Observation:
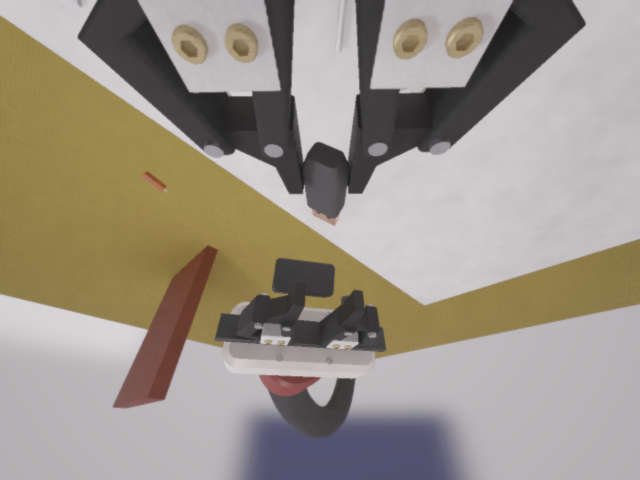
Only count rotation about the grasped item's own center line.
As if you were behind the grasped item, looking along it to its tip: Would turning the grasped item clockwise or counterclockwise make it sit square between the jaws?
counterclockwise
